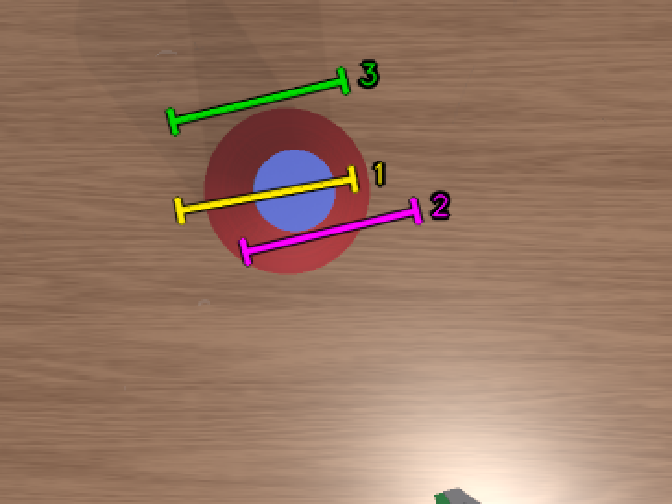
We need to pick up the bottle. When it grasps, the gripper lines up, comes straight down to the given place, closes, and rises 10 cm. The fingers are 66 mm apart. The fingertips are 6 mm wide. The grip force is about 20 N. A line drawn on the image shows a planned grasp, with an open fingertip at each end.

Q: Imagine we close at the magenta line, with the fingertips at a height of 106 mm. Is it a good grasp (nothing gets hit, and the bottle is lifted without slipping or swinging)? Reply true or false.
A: false
